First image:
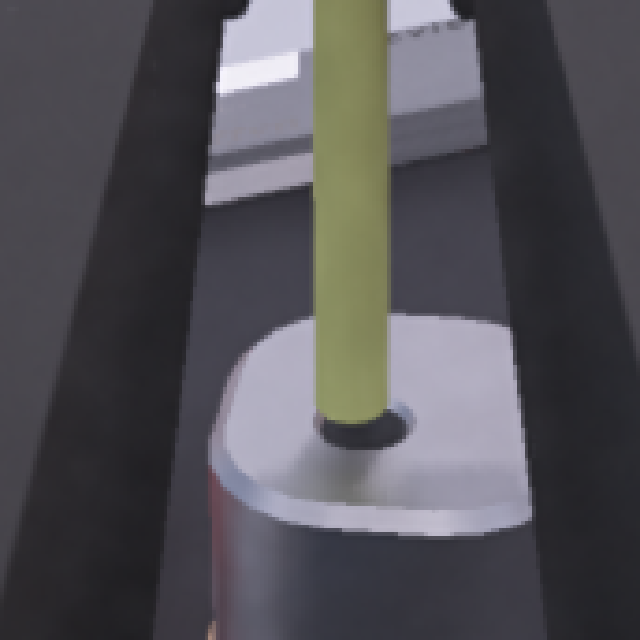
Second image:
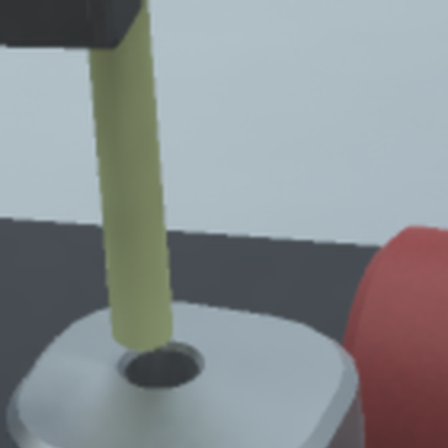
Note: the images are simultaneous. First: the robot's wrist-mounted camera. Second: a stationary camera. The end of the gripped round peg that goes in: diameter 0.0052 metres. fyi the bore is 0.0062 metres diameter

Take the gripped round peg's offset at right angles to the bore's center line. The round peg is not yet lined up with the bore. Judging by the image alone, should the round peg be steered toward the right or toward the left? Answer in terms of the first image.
Toward the right
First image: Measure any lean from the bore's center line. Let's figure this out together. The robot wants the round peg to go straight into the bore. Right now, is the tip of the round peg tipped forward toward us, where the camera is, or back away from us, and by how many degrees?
Forward toward us, 2 degrees.
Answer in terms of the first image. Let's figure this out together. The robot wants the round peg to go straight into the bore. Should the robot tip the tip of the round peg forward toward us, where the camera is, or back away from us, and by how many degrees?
Back away from us, 2 degrees.
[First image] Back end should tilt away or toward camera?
toward
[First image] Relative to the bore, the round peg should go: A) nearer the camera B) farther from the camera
B
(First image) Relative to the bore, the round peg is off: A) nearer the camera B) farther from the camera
A
